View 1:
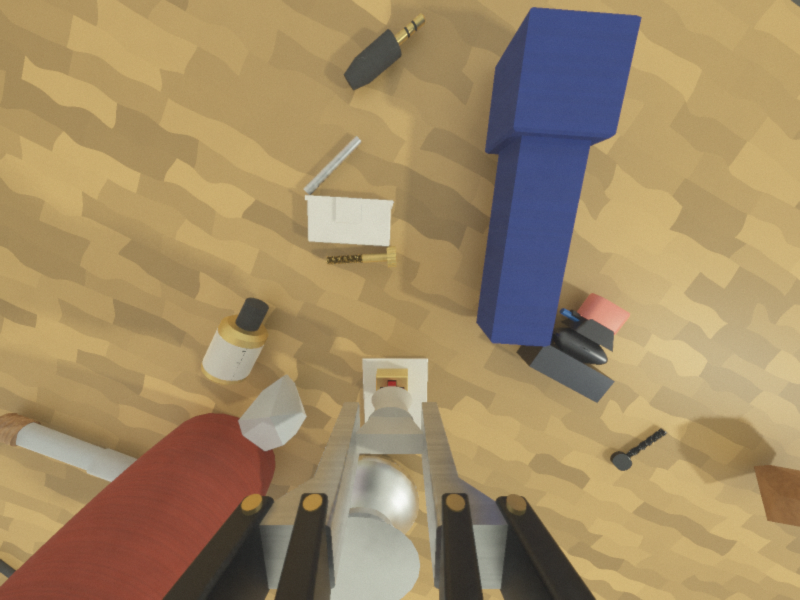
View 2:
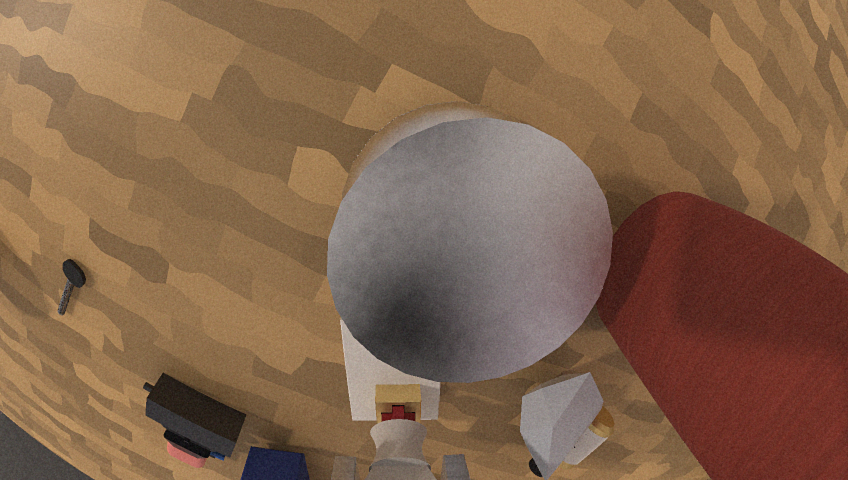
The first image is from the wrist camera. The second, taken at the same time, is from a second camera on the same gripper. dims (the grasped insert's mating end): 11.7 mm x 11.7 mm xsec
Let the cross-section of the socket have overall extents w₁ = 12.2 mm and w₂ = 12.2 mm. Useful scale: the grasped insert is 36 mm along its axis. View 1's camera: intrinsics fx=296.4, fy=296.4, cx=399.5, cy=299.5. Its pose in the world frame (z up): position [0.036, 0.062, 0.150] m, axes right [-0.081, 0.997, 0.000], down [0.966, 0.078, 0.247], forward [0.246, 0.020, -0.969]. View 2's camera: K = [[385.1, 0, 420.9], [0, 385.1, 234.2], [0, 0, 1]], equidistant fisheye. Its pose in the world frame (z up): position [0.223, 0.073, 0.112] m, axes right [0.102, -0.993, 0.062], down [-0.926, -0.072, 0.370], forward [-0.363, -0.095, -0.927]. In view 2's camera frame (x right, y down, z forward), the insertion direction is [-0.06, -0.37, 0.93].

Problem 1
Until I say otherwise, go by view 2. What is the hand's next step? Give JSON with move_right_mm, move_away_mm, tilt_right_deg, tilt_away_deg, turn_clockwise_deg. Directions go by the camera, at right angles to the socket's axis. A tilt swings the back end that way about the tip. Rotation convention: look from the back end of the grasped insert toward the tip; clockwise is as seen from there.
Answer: {"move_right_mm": 0.1, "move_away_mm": 0.1, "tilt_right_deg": 0, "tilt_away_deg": 0, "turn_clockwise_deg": 0}

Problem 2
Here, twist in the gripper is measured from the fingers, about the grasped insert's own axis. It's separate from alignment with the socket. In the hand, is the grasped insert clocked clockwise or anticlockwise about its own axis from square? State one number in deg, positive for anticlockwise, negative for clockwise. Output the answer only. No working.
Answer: 0
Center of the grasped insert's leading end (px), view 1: (392, 391)
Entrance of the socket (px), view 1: (392, 391)
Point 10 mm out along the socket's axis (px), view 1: (391, 402)
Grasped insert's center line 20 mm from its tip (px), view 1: (391, 416)
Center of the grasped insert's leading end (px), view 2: (398, 416)
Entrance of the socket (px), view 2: (398, 416)
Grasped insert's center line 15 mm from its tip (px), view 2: (399, 449)
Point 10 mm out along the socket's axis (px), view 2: (399, 437)
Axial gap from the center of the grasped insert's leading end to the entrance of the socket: 0 mm
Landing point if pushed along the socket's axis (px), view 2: (398, 416)
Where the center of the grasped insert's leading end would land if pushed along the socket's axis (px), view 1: (392, 391)

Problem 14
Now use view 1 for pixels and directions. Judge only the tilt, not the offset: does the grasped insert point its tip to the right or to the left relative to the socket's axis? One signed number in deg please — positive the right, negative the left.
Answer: 0
